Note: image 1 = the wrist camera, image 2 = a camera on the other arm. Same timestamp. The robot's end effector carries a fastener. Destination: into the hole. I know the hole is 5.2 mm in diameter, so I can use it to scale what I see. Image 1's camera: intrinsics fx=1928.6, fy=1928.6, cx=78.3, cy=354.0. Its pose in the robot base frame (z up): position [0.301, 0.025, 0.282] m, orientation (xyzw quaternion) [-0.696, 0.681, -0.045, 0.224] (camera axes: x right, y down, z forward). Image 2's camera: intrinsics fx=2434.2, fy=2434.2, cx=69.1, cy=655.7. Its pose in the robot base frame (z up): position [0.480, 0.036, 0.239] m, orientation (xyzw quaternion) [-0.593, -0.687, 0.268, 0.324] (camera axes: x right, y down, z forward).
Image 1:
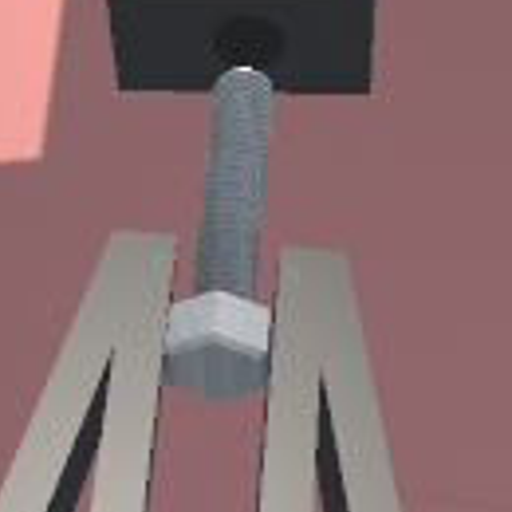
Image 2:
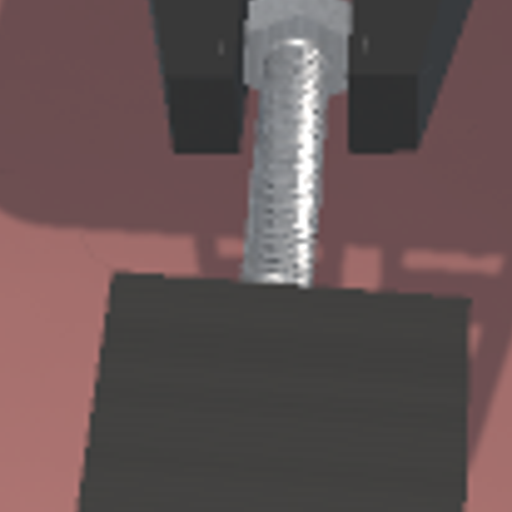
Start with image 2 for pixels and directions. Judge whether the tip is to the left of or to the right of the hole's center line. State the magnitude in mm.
0.0 mm

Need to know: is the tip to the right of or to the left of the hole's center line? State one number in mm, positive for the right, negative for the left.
0.0
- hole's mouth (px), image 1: [248, 43]
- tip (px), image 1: [244, 87]
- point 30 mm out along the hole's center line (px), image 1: [211, 405]
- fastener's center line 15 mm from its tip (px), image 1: [226, 262]
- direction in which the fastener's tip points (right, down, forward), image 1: [0.12, -0.81, 0.57]
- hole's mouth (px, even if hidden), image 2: [270, 356]
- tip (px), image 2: [274, 303]
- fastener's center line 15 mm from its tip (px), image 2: [291, 118]
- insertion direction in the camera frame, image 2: [-0.12, 0.80, -0.59]
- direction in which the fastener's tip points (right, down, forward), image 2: [-0.11, 0.80, -0.59]
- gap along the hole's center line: 4.1 mm
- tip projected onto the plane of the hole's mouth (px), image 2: [269, 357]
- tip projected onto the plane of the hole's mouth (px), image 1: [248, 44]
